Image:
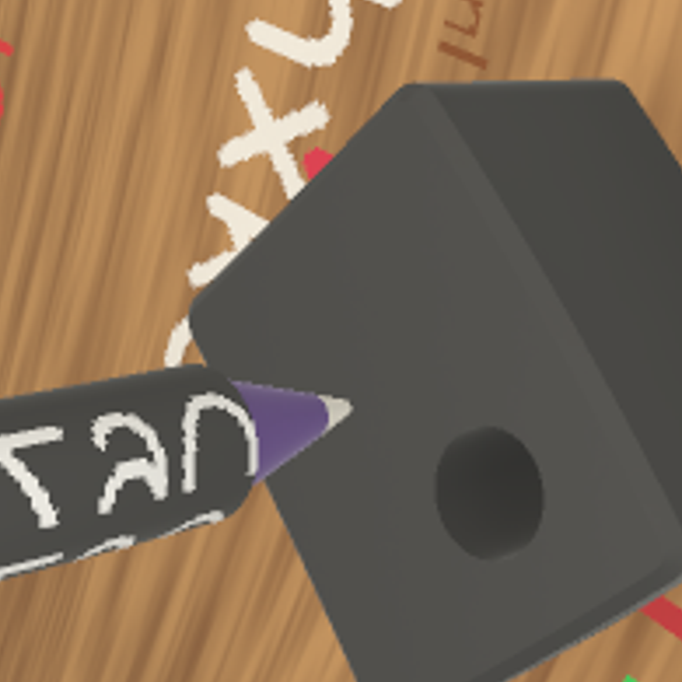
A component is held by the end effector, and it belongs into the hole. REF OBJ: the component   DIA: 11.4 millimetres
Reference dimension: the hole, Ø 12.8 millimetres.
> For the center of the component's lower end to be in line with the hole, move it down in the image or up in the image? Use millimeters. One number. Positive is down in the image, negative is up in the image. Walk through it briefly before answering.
Leading end at (345, 407), hole at (488, 493)
Gap along the axis ≈ 28.5 mm
Pushed straight in, it lands at (528, 359)
Its miss has a component of 115.6 px up in the image
Scale that way ≈ 10.87 px/mm
Offset = 115.6 / 10.87 = 10.6 mm
Final answer: 10.6

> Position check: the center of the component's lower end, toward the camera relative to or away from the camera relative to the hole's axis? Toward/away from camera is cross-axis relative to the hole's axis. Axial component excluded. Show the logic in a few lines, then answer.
Leading end at (345, 407), hole at (488, 493)
Gap along the axis ≈ 28.5 mm
Pushed straight in, it lands at (528, 359)
Its miss has a component of 73.9 px toward the camera
Scale that way ≈ 8.7 px/mm
Offset = 73.9 / 8.7 = 8.5 mm
Final answer: toward

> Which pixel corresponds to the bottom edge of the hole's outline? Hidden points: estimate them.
(504, 559)

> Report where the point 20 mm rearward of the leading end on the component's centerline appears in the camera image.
(171, 450)

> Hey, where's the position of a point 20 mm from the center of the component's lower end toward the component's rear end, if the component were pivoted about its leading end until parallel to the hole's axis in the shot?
(171, 450)
